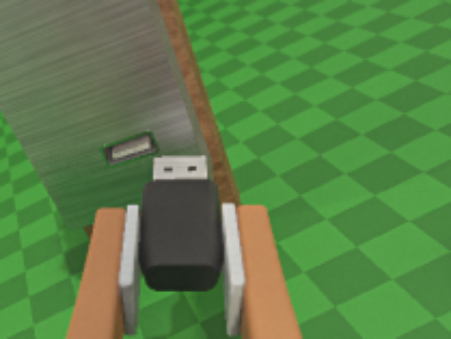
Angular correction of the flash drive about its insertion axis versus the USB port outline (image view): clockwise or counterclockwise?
counterclockwise
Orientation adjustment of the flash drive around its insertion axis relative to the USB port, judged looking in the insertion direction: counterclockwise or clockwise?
counterclockwise
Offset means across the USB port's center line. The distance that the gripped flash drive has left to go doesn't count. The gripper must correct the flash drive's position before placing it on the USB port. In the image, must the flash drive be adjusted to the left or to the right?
To the left
